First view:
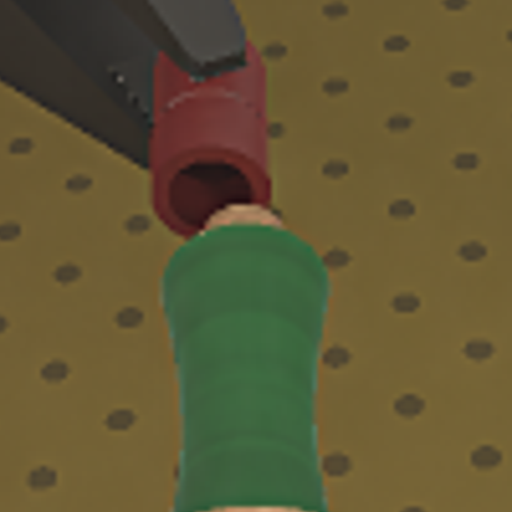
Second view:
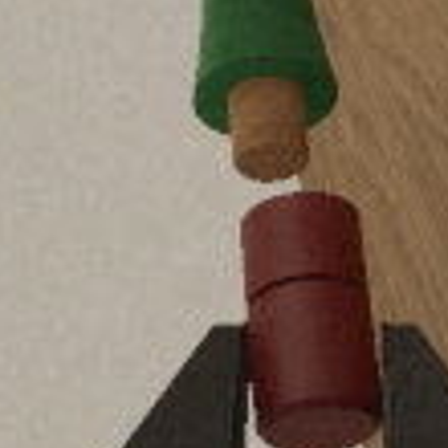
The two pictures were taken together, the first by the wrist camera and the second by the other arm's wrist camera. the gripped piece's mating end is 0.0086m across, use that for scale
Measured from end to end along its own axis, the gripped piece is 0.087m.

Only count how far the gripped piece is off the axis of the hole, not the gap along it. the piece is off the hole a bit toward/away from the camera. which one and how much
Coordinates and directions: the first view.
toward, 2 mm
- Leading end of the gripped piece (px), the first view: (243, 236)
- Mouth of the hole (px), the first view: (210, 195)
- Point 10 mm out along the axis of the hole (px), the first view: (210, 253)
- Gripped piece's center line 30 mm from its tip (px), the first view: (248, 436)
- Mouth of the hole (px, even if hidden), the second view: (299, 223)
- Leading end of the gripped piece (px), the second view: (271, 162)
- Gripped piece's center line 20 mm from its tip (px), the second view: (258, 21)
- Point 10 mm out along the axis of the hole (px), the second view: (292, 145)
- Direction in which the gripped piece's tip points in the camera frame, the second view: [0.09, 0.82, -0.56]
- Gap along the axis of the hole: 10 mm
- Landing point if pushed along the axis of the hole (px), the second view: (278, 241)
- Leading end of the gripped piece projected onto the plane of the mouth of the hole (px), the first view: (242, 178)
